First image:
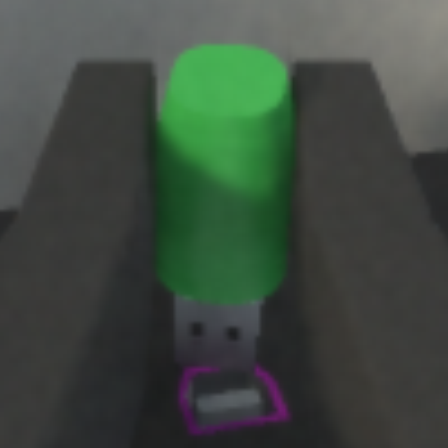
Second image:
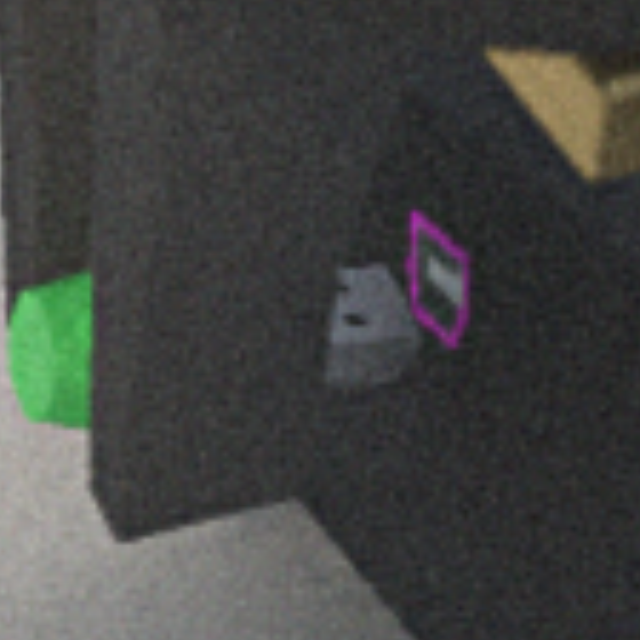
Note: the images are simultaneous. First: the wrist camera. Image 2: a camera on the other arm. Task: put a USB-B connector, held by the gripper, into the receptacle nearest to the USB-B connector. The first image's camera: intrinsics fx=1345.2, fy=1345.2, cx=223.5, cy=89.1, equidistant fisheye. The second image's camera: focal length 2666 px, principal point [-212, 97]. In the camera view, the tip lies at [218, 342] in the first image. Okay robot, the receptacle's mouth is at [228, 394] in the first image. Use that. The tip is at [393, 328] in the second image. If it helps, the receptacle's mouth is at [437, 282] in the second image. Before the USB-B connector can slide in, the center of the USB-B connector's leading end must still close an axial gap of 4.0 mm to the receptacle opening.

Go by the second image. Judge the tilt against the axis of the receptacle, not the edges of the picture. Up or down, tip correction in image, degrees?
Up 5°

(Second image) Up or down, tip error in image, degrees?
Down 5°

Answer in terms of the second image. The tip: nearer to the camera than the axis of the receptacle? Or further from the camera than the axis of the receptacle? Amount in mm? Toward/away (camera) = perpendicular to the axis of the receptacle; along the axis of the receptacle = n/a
Further, 2 mm

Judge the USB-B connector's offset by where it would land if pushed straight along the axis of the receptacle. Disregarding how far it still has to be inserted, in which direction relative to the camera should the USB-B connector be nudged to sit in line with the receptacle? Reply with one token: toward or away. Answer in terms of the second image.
toward

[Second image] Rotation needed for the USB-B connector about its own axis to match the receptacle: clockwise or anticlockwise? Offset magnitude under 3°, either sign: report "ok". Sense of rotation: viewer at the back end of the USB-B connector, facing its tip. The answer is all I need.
Anticlockwise

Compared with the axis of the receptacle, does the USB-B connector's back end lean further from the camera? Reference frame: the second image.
No

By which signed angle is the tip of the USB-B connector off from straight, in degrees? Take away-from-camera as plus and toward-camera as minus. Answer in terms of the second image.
+4°

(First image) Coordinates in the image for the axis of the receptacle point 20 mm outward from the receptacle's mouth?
[231, 239]

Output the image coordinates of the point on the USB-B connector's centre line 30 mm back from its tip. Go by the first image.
[227, 110]

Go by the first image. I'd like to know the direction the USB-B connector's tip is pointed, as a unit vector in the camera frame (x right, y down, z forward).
[-0.03, 0.79, 0.61]

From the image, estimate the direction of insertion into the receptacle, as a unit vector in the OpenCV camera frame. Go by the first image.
[-0.01, 0.85, 0.52]

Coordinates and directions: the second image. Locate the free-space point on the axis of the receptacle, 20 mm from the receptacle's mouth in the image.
[221, 319]

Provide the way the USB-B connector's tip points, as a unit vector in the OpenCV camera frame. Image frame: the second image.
[0.96, -0.05, 0.28]

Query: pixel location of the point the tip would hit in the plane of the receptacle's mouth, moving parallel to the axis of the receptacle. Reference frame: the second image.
[436, 321]

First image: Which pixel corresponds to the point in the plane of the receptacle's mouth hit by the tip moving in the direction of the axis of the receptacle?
[217, 371]

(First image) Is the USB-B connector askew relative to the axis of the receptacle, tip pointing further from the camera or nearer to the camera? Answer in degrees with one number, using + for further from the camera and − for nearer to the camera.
6

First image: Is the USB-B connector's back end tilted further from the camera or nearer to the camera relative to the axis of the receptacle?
Nearer
